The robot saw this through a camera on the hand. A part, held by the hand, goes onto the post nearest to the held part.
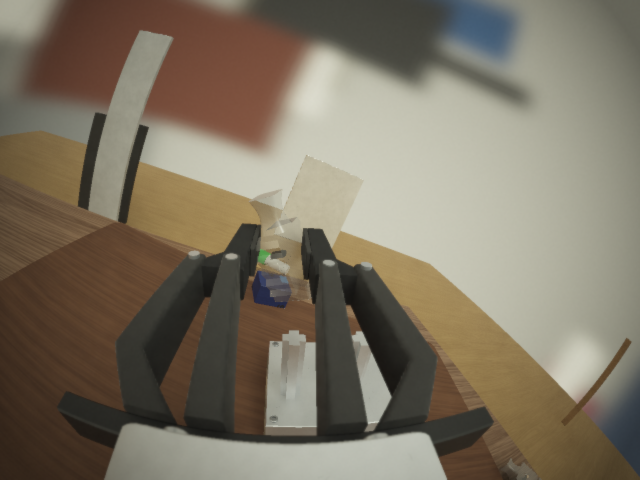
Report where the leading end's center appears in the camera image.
[297, 290]
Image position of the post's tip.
[294, 337]
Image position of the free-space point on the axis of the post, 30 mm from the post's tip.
[297, 296]
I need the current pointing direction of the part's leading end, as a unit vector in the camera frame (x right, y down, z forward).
[0.25, 0.91, 0.34]
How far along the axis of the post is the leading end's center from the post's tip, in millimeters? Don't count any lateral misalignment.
30.7 mm
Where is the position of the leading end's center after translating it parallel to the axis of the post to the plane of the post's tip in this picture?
[293, 332]
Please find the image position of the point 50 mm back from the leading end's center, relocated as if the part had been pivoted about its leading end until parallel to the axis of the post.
[305, 202]
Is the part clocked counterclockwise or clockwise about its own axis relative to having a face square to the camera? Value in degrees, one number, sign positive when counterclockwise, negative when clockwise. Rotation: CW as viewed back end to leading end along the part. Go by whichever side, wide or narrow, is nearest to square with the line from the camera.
-26
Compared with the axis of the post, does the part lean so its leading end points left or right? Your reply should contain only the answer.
Right
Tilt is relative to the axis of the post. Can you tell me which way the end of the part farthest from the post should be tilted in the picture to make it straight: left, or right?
Right
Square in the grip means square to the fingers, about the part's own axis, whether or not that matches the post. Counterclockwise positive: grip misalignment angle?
-19°
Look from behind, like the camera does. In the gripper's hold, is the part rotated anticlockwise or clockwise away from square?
It's rotated clockwise by 19 degrees.
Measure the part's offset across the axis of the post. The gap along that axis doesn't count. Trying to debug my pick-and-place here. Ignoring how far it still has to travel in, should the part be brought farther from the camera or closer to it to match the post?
Closer
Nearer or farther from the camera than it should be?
farther
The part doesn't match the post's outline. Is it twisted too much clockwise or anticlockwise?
clockwise
